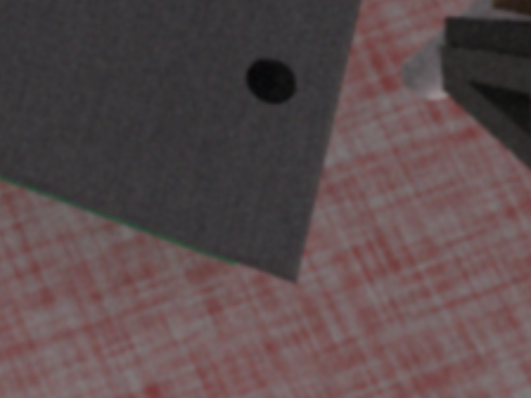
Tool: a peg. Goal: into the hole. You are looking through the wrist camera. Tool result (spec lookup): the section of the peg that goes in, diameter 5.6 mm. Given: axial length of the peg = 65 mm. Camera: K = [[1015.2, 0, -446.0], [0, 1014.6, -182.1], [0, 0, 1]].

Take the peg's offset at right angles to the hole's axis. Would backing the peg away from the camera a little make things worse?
Yes
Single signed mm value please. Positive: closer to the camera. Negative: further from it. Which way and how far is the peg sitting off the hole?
-4.1
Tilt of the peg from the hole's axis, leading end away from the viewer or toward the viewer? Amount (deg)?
away, 18 deg
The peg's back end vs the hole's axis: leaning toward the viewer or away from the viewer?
toward
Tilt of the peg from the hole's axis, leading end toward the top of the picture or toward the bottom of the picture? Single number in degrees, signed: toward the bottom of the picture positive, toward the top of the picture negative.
9
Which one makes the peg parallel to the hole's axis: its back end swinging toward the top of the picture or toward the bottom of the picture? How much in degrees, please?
down, 9 deg
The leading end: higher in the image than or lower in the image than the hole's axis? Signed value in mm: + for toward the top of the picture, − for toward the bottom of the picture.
1.7
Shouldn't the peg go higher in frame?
No
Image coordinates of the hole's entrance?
(271, 81)
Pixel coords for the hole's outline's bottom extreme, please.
(273, 104)
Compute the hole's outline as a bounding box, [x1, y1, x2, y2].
[245, 58, 296, 104]
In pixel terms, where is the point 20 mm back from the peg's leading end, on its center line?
(464, 50)
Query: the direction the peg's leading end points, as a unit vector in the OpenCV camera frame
[0.49, 0.35, 0.80]
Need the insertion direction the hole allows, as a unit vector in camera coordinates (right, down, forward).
[0.21, 0.22, 0.95]
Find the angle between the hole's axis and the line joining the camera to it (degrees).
23 deg
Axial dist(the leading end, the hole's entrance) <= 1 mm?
no
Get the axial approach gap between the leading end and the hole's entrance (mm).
33.3 mm
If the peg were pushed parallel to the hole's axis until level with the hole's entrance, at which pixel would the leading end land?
(299, 71)
